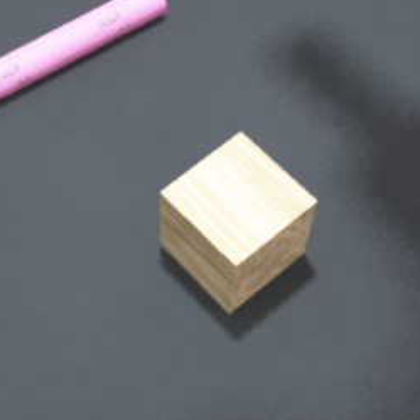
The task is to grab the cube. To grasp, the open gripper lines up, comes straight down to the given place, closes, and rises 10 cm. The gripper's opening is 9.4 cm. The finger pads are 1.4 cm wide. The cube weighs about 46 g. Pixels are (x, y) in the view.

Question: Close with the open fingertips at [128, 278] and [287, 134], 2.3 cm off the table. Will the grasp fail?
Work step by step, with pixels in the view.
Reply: Way in: clear.
The fingers overlap it by 2.0 cm from their tips.
Width at the pads: 4.2 cm
Once gripped, the pads press on it head-on.
Weight: about 46 g
Center of mass: [235, 223], 1.4 cm horizontally from the middle of where it's gripped
The pads can hold that.
Answer: No.
